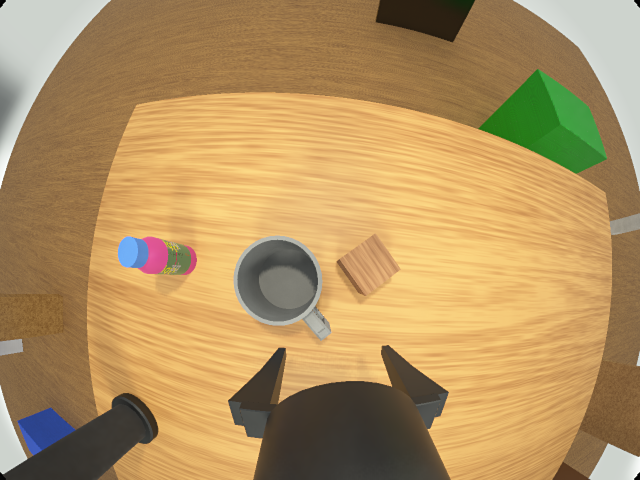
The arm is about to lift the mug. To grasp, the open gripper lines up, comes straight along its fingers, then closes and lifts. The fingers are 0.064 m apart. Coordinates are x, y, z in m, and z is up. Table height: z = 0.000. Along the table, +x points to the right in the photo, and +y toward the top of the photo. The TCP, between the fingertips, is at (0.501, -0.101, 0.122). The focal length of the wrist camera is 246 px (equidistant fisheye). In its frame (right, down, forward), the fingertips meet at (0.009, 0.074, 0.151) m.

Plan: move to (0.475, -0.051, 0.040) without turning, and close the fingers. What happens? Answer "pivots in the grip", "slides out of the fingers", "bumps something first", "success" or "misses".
success

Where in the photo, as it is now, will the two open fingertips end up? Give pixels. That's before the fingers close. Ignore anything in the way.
(270, 276) and (335, 276)

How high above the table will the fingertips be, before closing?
0.040 m

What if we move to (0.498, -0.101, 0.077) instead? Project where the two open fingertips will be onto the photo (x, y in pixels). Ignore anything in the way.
(289, 335) and (364, 334)

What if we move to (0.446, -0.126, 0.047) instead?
(242, 349) and (305, 352)

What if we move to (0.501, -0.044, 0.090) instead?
(291, 269) and (371, 269)

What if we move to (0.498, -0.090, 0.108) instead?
(283, 331) and (372, 330)

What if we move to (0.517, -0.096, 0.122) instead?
(309, 345) and (403, 341)

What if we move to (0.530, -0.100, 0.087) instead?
(328, 338) and (405, 333)

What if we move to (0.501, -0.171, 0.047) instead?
(297, 392) and (360, 391)

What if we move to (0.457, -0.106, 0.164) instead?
(198, 375) and (315, 385)
